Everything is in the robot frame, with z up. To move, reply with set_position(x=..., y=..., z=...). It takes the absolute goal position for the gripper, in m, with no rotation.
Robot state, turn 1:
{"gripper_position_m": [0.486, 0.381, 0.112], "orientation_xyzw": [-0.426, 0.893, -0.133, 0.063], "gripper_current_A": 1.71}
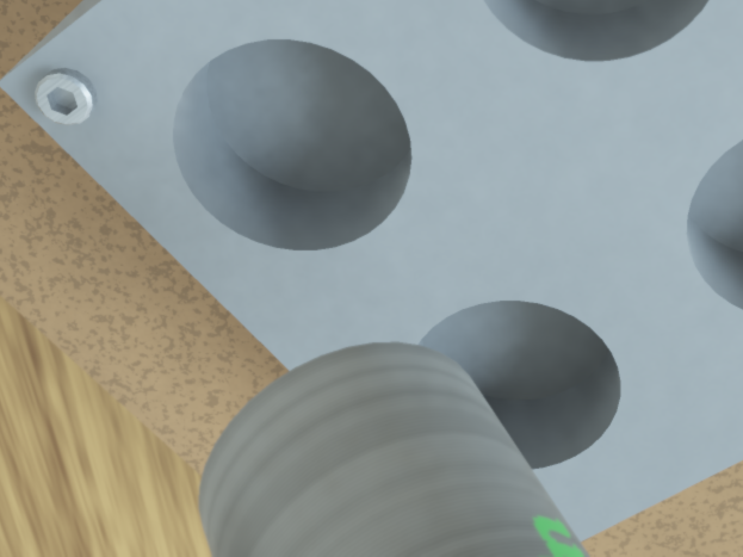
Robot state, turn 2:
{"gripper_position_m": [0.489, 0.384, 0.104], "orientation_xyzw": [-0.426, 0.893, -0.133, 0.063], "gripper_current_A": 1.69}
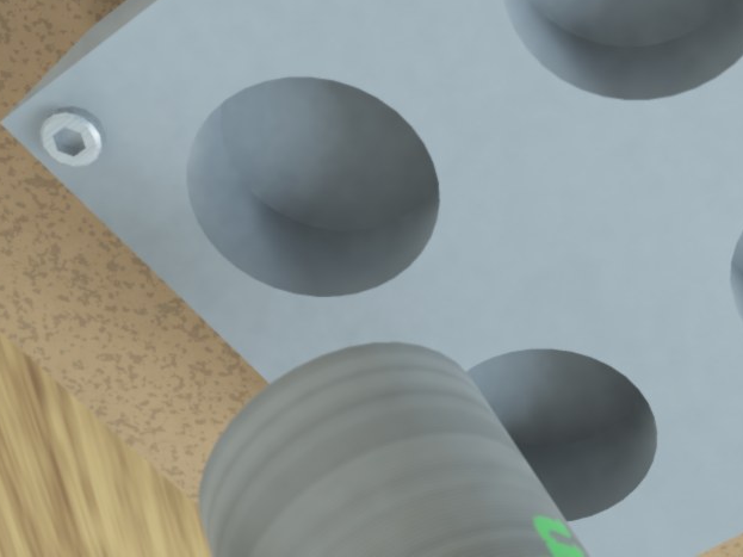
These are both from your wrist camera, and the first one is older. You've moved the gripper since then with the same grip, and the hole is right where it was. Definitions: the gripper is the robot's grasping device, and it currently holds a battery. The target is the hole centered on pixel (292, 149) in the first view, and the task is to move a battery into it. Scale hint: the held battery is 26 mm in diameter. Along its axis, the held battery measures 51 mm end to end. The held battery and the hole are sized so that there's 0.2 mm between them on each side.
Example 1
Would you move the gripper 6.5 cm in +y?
set_position(x=0.489, y=0.449, z=0.104)
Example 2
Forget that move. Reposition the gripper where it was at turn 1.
set_position(x=0.486, y=0.381, z=0.112)
